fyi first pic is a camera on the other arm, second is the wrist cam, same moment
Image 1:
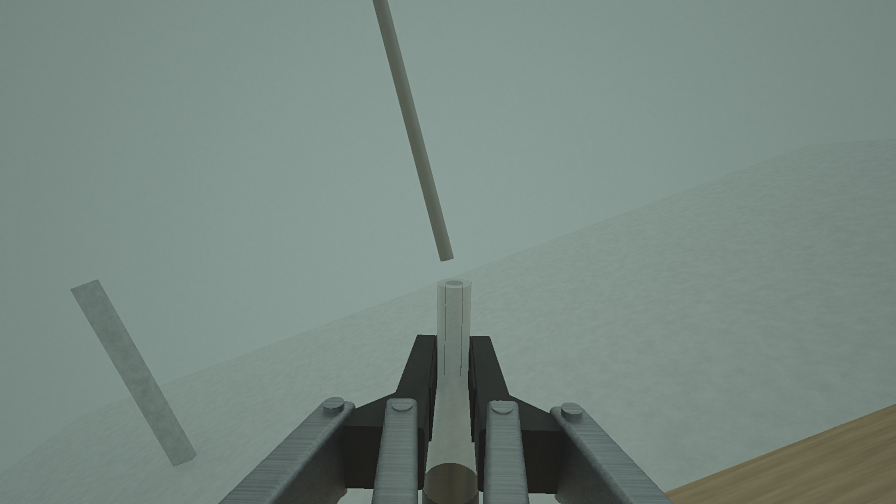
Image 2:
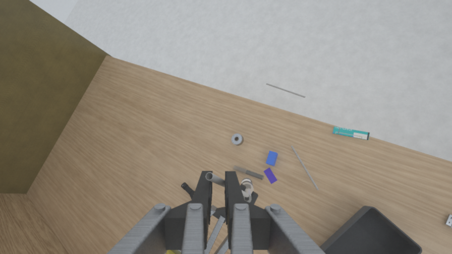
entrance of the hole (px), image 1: (454, 282)
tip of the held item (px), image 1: (447, 259)
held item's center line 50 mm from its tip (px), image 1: (405, 98)
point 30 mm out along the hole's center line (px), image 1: (456, 182)
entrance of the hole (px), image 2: (246, 198)
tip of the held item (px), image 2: (246, 195)
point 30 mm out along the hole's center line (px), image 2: (246, 204)
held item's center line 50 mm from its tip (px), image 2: (237, 190)
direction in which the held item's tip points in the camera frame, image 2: [0.25, 0.38, 0.89]
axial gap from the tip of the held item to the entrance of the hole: 0.0062 m
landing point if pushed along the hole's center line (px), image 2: (246, 194)
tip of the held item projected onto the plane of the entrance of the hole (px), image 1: (447, 279)
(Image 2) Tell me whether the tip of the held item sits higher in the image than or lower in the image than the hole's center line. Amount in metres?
higher, 0.0046 m
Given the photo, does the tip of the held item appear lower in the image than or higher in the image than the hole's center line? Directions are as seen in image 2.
higher
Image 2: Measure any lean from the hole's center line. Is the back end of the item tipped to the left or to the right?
left
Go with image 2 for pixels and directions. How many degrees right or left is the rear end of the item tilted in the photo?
9° left.
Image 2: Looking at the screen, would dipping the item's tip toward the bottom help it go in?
No
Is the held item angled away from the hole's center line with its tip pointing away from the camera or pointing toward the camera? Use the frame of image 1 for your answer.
toward
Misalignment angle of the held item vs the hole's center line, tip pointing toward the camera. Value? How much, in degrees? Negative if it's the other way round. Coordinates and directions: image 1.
+8
